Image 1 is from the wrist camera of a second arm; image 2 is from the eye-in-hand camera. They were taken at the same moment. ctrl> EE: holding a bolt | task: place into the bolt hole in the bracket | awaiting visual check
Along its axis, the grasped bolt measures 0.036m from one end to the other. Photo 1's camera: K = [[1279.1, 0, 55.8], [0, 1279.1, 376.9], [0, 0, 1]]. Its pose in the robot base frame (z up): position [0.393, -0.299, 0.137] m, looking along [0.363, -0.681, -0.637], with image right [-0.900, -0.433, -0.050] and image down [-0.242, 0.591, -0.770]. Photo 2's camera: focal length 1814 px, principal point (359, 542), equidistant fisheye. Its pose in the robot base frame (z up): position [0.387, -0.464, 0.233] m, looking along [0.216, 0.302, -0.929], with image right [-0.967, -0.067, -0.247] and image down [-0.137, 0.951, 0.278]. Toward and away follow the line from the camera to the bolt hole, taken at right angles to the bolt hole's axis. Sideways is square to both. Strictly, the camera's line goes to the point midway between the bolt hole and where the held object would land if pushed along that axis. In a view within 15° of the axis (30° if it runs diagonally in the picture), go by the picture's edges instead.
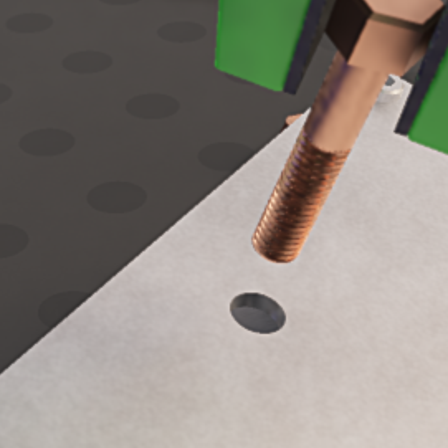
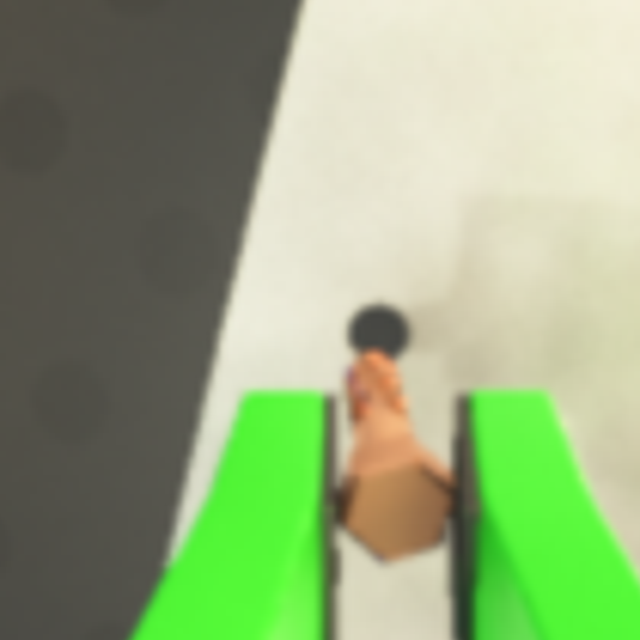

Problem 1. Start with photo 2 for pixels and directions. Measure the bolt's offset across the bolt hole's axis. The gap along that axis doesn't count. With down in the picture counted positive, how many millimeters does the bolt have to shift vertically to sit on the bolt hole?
-1.8 mm
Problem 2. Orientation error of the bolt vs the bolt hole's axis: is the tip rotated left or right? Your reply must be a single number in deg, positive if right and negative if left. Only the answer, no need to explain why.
-3
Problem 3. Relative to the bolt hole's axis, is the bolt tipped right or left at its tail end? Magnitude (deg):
right, 3 deg
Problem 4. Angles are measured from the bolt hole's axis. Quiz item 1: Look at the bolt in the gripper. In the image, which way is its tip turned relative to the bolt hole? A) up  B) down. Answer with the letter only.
A
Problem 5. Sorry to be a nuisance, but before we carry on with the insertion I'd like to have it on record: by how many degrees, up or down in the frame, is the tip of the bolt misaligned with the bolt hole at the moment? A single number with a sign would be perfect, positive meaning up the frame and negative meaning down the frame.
+3°
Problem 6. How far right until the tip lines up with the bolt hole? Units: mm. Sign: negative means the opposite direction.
0.9
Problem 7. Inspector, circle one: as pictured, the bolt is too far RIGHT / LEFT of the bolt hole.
Left
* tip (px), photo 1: (274, 246)
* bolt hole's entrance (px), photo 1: (257, 312)
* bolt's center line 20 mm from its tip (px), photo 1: (335, 119)
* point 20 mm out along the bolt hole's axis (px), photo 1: (305, 192)
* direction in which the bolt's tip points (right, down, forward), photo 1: [-0.19, 0.59, 0.78]
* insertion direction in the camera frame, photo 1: [-0.16, 0.66, 0.74]
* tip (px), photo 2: (370, 379)
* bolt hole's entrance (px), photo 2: (378, 334)
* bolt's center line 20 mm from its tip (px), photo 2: (384, 446)
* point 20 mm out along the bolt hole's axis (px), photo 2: (380, 381)
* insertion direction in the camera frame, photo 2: [0.00, -0.35, 0.94]
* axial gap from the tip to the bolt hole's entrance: 12.5 mm
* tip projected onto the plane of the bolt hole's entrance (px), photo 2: (370, 350)
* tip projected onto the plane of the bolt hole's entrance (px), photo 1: (246, 319)
